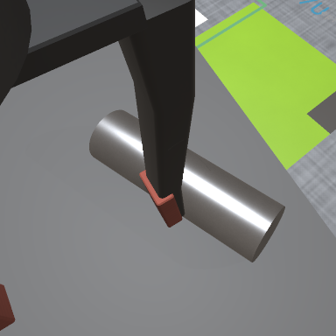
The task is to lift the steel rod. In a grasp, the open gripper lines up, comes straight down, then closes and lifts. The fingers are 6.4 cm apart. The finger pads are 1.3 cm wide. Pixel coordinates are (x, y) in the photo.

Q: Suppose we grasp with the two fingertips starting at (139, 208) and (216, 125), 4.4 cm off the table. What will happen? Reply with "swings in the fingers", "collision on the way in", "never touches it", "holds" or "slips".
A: never touches it
